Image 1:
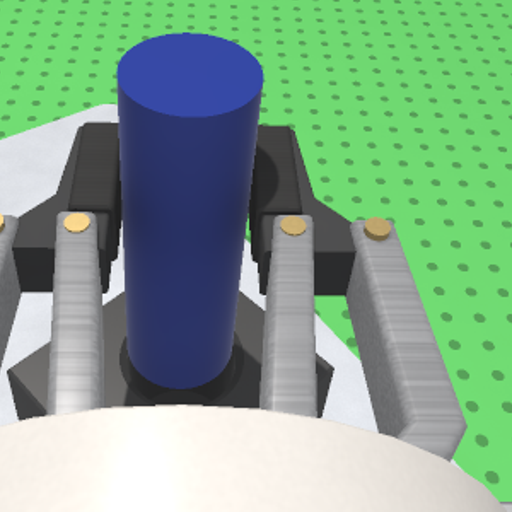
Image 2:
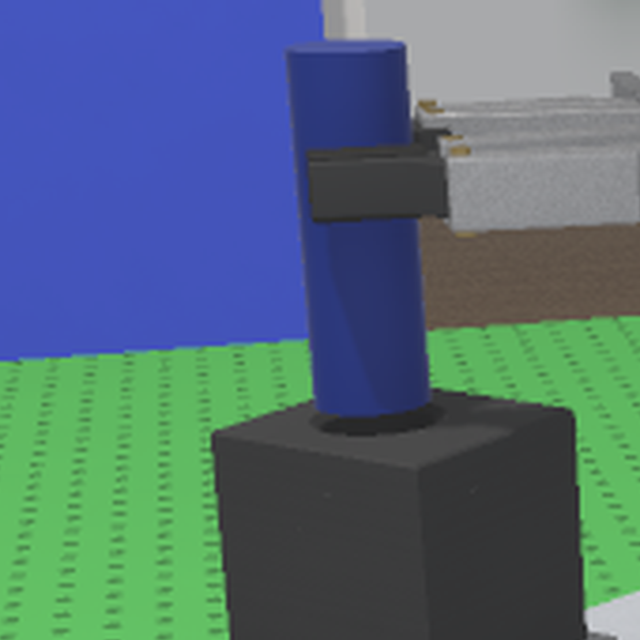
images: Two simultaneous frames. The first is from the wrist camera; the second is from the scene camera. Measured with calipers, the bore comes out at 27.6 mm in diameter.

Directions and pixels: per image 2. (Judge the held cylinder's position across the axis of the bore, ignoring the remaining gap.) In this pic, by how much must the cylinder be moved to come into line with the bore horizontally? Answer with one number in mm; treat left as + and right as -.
-1 mm
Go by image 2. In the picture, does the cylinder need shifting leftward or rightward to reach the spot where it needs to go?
It needs shifting rightward.
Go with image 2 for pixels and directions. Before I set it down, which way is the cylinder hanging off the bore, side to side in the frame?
Left
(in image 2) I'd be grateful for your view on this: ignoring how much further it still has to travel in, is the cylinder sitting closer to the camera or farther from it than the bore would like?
closer
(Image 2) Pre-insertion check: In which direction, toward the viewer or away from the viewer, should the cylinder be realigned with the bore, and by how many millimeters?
Away from the viewer, 1 mm
